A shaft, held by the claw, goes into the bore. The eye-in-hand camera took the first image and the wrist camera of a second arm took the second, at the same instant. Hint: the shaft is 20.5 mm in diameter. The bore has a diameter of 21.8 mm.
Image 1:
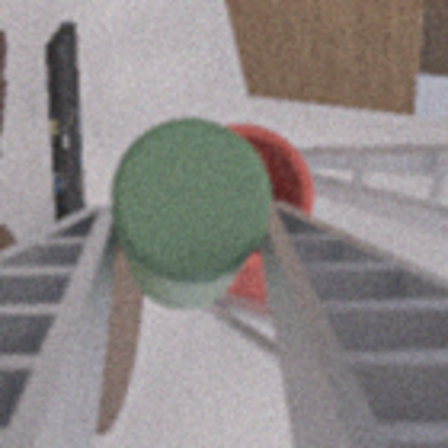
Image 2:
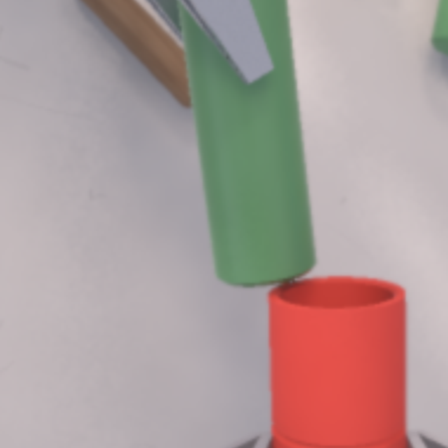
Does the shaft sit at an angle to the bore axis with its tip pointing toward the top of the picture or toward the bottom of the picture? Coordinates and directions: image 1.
up

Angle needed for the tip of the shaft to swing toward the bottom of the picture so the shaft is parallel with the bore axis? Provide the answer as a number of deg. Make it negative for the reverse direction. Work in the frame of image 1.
6
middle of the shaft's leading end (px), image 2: (266, 272)
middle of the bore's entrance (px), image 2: (336, 292)
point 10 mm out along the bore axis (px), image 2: (336, 240)
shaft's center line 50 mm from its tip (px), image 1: (188, 211)
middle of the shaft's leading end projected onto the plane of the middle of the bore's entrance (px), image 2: (267, 284)

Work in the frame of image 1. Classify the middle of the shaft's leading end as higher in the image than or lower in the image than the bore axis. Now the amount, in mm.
lower, 10.8 mm

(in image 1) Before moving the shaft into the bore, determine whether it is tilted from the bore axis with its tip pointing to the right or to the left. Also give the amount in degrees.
left, 1 degree

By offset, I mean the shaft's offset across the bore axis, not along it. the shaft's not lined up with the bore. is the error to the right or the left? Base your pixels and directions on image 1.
to the left

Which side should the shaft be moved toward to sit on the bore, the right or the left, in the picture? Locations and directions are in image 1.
right
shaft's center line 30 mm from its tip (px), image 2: (248, 123)
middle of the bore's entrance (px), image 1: (243, 192)
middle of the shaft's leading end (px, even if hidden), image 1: (182, 250)
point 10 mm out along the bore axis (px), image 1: (245, 177)
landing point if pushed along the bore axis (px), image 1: (182, 252)

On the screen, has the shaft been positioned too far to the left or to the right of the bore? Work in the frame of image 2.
It has been positioned too far to the left.

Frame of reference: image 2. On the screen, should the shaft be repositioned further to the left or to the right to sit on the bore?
It should be repositioned further to the right.
